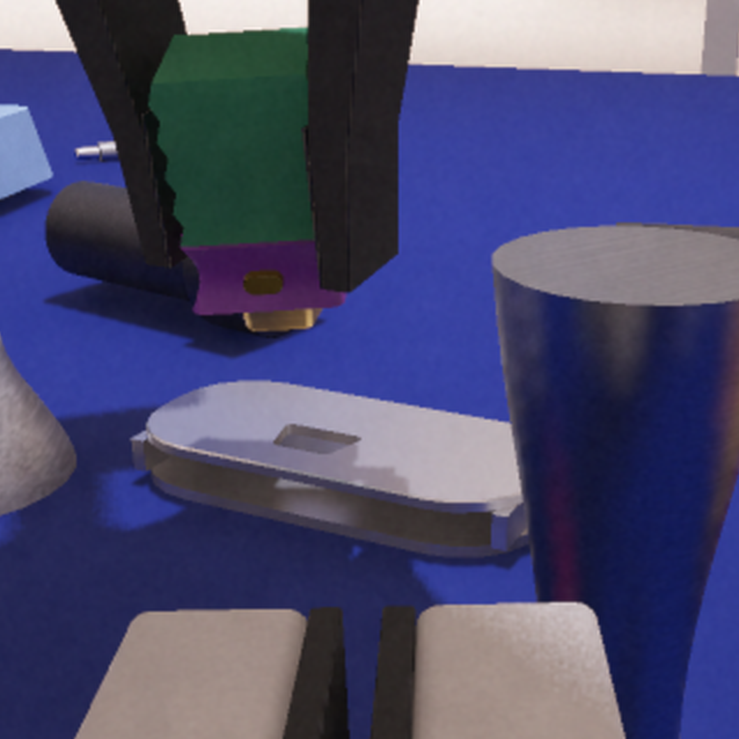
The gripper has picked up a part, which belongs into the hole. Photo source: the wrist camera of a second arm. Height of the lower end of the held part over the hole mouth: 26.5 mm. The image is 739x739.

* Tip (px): x=283, y=315
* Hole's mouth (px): x=312, y=439
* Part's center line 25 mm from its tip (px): x=262, y=200
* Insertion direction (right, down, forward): [-0.01, 0.92, 0.39]
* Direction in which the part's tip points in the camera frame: [0.06, 0.78, 0.62]
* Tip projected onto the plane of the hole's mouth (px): x=289, y=440

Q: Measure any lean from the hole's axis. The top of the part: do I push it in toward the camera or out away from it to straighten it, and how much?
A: Out away from the camera, 14.5 degrees

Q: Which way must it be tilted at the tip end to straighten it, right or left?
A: left

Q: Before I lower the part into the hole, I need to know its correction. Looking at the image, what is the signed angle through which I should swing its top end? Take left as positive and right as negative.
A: -5.9°

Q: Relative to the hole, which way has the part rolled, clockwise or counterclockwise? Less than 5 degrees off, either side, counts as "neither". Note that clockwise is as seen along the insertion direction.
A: Counterclockwise
